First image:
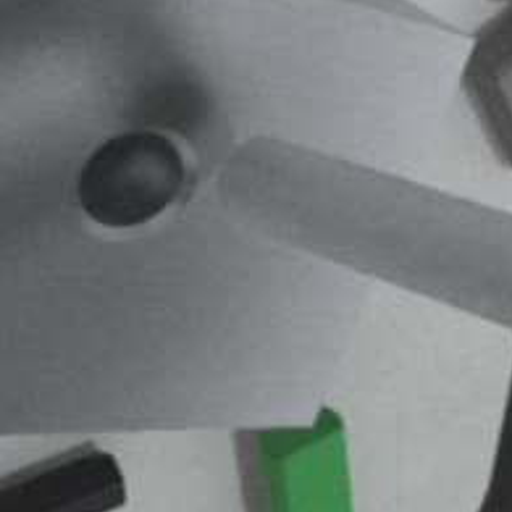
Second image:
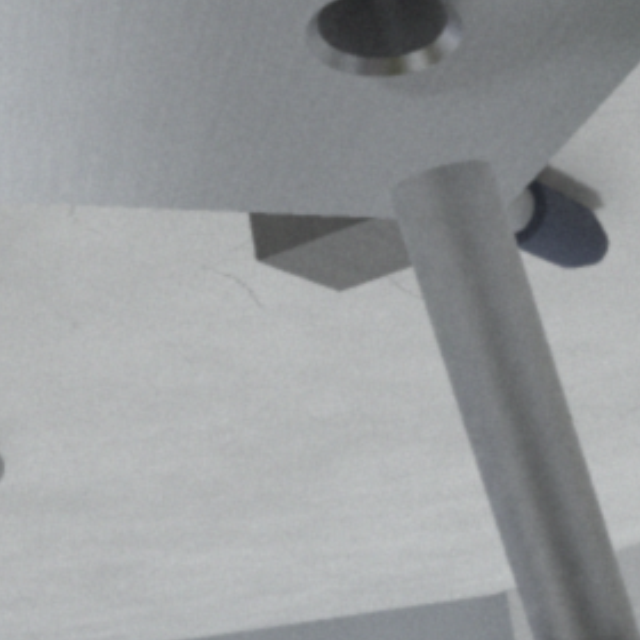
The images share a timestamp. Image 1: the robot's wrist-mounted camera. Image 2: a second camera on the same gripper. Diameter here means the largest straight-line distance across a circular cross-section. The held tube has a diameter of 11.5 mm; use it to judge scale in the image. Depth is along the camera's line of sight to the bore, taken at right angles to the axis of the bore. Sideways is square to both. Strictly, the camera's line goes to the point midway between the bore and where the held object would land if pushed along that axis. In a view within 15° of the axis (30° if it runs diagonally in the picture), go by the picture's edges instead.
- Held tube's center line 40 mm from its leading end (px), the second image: [554, 534]
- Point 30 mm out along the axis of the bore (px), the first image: [260, 297]
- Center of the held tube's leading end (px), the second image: [441, 180]
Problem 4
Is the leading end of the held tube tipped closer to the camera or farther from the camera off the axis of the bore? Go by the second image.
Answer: Closer
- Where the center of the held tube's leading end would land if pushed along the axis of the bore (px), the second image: [423, 81]
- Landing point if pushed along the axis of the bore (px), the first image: [211, 144]
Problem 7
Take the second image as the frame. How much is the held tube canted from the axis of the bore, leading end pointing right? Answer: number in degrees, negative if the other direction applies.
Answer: -8
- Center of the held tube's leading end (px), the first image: [257, 181]
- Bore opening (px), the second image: [385, 35]
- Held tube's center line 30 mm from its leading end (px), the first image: [436, 244]
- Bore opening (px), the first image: [137, 184]
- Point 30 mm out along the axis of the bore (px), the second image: [436, 322]
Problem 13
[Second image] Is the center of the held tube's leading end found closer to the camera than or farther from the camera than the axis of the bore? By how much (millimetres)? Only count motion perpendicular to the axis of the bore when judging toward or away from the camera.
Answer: Farther, 10 mm
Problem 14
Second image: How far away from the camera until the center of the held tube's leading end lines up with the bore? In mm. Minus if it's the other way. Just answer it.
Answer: -10
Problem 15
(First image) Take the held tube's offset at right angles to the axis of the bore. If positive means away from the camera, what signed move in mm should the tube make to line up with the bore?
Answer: -4 mm
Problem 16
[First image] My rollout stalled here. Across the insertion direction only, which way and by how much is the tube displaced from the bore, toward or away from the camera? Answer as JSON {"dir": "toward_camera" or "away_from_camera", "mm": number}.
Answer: {"dir": "away_from_camera", "mm": 4}
